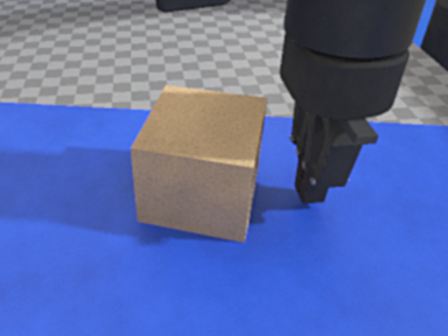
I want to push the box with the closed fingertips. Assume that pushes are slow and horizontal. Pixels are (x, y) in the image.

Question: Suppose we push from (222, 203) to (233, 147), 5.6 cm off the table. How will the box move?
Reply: It slides, and turns counterclockwise by about 25° (seen from above).
